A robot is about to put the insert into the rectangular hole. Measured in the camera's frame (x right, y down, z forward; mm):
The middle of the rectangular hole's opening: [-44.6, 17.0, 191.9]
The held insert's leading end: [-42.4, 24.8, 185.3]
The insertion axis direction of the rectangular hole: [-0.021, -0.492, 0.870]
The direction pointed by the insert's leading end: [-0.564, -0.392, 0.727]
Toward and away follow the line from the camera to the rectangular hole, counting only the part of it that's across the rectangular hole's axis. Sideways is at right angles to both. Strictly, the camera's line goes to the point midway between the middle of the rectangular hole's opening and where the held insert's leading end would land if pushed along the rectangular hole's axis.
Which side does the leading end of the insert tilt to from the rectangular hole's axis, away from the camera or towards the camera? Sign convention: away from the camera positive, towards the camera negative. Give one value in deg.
14
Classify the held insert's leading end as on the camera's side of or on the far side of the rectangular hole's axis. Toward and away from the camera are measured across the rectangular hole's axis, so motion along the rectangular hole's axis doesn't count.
far side
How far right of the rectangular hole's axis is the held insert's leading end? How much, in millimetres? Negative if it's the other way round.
3
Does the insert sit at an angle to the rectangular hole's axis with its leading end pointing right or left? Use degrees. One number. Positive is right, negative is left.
-31
